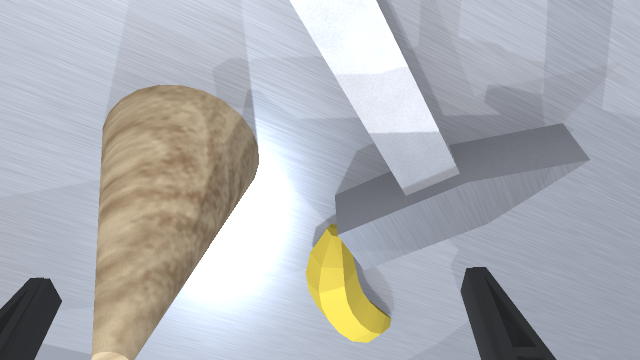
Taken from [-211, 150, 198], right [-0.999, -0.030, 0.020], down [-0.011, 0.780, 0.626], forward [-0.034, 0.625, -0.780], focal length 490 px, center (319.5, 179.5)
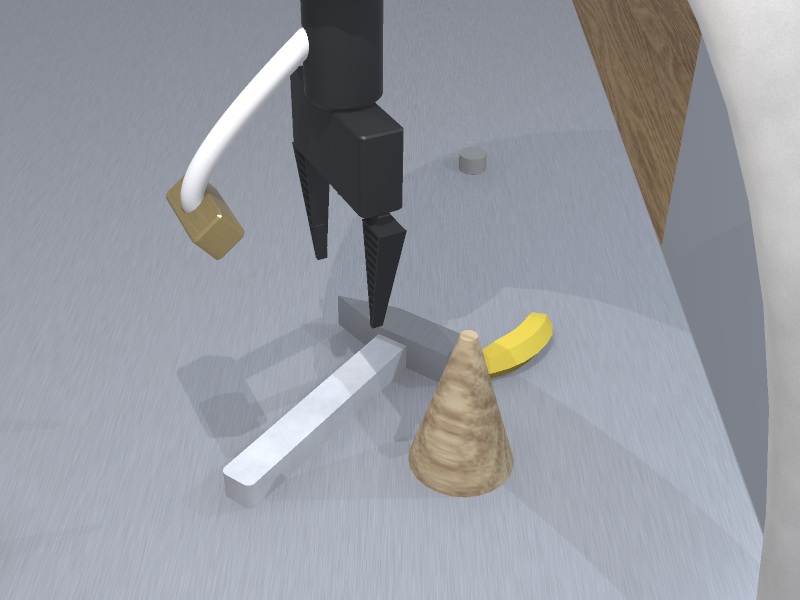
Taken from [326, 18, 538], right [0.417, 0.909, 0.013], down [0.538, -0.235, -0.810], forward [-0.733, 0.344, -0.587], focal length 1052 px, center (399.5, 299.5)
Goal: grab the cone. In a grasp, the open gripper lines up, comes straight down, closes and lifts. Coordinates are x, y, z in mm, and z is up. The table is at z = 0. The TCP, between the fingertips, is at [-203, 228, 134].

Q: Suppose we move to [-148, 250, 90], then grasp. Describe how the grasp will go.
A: The fingers miss it, and close on air.

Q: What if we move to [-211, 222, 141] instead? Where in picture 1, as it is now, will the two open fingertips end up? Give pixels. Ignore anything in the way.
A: [78, 296] and [523, 285]

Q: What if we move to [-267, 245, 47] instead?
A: [344, 128] and [568, 123]

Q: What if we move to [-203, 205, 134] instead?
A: [16, 203] and [490, 192]

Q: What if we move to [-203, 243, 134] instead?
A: [77, 333] and [448, 323]

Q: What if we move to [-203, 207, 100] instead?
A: [87, 112] and [445, 104]
